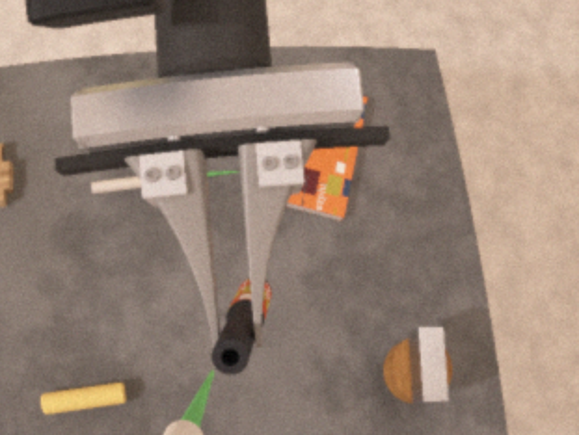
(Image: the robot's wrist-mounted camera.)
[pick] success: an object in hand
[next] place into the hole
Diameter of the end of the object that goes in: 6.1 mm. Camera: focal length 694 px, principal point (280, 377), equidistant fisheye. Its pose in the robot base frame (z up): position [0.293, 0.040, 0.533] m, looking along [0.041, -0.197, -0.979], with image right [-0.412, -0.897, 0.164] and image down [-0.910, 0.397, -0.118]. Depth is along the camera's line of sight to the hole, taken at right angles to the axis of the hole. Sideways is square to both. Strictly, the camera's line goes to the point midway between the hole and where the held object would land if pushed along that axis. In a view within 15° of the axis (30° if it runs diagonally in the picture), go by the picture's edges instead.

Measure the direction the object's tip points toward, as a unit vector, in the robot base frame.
[0.31, -0.34, -0.89]

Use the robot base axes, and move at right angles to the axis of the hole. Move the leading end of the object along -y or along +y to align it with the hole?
-y

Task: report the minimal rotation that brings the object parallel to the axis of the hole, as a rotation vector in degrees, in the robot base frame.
[0, 0, 0]

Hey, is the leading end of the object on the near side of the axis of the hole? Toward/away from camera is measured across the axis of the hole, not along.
yes

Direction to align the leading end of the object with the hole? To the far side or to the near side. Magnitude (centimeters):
0.19 cm to the far side
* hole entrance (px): (230, 357)
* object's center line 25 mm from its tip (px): (201, 398)
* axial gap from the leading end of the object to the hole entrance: 2.75 cm
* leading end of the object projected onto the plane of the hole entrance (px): (222, 349)
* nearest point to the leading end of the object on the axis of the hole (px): (220, 381)
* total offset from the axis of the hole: 0.41 cm
